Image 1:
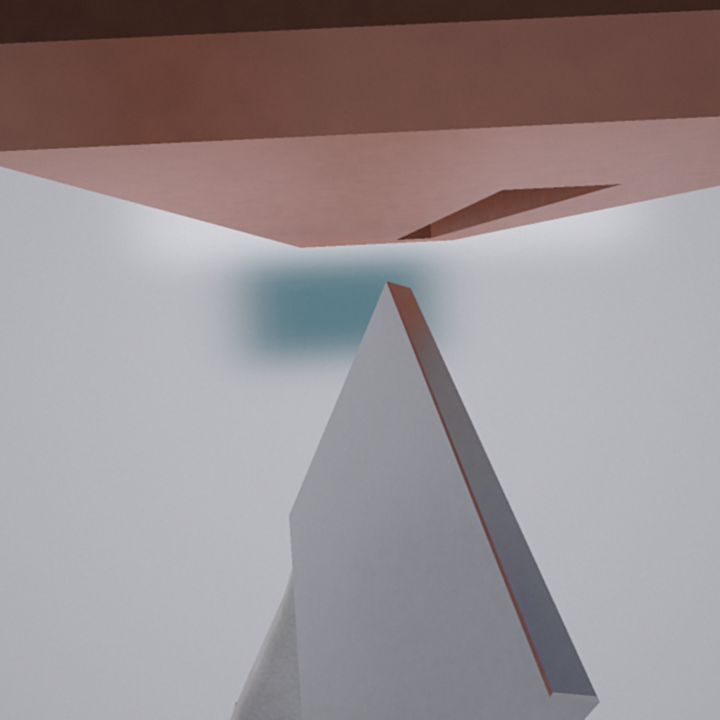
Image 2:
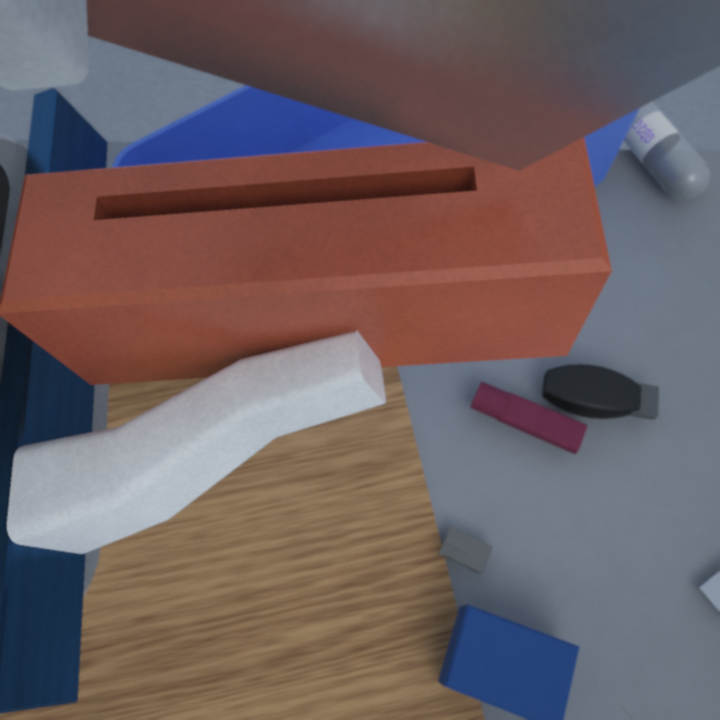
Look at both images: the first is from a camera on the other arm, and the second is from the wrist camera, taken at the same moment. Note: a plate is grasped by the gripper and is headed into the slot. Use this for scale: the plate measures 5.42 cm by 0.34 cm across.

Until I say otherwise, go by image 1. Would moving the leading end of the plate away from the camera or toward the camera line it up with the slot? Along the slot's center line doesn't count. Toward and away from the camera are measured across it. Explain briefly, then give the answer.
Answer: Image 1: leading end at (454, 413), slot at (447, 227)
Image 2: leading end at (323, 95), slot at (281, 193)
Let g be the gap along the axis, d the offset away from image 1's camera, and s the offset to the right in image 1
s ≈ 0.2 mm
In image 1 it looks 16.6 mm out along the axis: 1.0 g + 0.04 d = 16.6
In image 2 it looks 8.3 mm across the axis (right is positive): 0.99 d + 0.11 s = 8.3
Solving: g = 16.3 mm, d = 8.4 mm
Final answer: toward
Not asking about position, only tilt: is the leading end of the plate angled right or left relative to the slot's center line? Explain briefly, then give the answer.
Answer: Leading end at (454, 413)
30 mm back along its center line: (344, 622)
If it were straight, that would be at (463, 713)
The difference has a component of 122.7 px left
At about 9.54 px/mm, that's 122.7 / 9.54 = 12.9 mm
Its rear end leans asin(12.9 / 30) = 25° that way, so its leading end points right
Final answer: right
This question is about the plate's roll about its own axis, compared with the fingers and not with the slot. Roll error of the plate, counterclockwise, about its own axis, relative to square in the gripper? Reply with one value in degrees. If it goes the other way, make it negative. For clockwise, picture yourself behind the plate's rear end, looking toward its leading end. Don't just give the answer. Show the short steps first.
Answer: Across its leading end, its midline runs from (438, 409) to (471, 417)
Square in the fingers, that would run from (437, 406) to (472, 420)
So it's rolled about 15° clockwise
Final answer: -15
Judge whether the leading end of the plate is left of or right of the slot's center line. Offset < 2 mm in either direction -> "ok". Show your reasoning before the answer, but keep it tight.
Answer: Leading end at (454, 413), slot at (447, 227)
Gap along the axis ≈ 16.3 mm
Pushed straight in, it lands at (449, 231)
Its miss has a component of 2.3 px right
Scale that way ≈ 12.43 px/mm
Offset = 2.3 / 12.43 = 0.2 mm
Final answer: ok
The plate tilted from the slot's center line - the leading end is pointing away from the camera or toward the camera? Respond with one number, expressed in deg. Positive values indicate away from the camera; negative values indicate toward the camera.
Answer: -18
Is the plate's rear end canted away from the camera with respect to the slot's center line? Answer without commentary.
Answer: yes
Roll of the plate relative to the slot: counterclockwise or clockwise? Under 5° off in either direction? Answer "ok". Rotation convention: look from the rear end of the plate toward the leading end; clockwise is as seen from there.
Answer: clockwise
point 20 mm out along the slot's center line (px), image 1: (454, 482)
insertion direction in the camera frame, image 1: [-0.05, -0.99, -0.15]
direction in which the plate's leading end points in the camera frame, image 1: [0.35, -0.82, -0.46]
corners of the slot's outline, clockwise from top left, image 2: (96, 196), (474, 166), (477, 190), (93, 220)
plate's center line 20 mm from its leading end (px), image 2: (374, 13)
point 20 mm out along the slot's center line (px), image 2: (248, 87)
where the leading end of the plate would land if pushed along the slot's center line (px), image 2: (338, 181)
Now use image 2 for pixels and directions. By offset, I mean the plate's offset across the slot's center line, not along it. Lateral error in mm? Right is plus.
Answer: 8.3 mm
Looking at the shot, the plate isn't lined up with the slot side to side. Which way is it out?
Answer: Right
